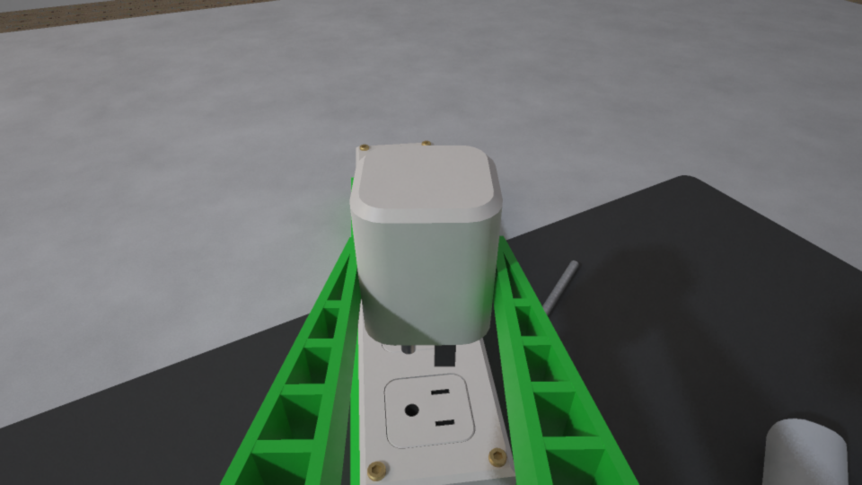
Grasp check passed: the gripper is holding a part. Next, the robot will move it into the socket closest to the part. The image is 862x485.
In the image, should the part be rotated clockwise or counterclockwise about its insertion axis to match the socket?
counterclockwise
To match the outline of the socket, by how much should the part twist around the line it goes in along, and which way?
Anticlockwise, 6°.
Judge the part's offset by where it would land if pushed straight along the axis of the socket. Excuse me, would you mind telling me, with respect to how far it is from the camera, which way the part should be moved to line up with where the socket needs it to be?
Farther from the camera
